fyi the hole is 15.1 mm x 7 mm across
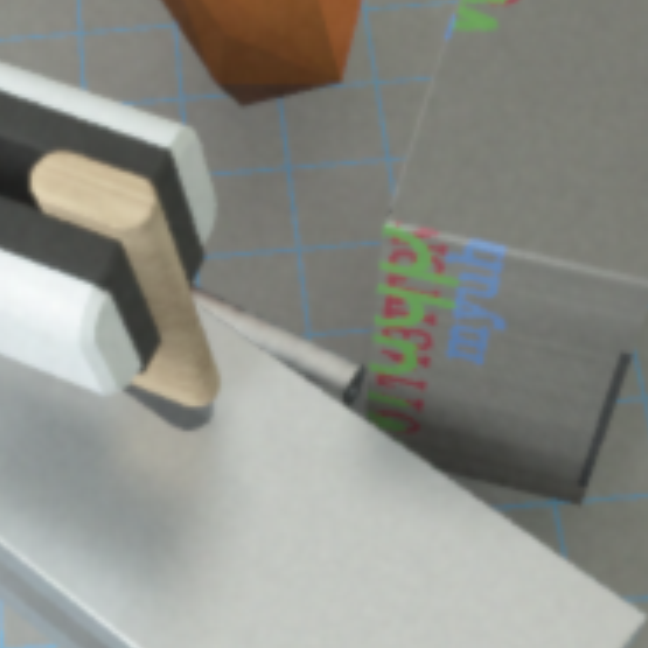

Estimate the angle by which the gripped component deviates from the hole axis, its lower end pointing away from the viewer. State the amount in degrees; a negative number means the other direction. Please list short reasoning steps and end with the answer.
If it were straight, the gripped component would be seen about 32° from end-on
It's seen about 26° from end-on
Its top leans 32 - 26 = 6° toward the viewer, so its lower end points away from the viewer
So: 6

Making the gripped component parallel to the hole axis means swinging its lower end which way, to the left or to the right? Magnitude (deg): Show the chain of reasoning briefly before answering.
Lower end at (170, 374)
30 mm back along its center line: (125, 267)
If it were straight, that would be at (157, 235)
The difference has a component of 34.5 px to the left
At about 8.65 px/mm, that's 34.5 / 8.65 = 4.0 mm
Its top leans asin(4.0 / 30) = 8° that way, so its lower end points to the right
So: Left, 8°

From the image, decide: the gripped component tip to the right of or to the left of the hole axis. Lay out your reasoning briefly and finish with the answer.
Lower end at (170, 374), hole at (165, 391)
Gap along the axis ≈ 2.9 mm
Pushed straight in, it lands at (171, 386)
Its miss has a component of 6.6 px to the right
Scale that way ≈ 7.53 px/mm
Offset = 6.6 / 7.53 = 0.9 mm
So: Right

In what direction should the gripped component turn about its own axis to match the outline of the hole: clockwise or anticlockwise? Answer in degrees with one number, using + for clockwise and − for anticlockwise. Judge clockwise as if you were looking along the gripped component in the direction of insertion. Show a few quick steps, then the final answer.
Across its lower end, its midline runs from (159, 395) to (181, 354)
Matched to the hole, that would run from (155, 392) to (185, 356)
So it's rolled about 14° anticlockwise
So: 14

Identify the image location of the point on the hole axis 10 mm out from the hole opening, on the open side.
(161, 349)

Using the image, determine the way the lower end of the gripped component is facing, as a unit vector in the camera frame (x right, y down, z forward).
[0.16, 0.32, 0.93]

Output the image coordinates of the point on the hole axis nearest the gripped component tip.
(164, 379)
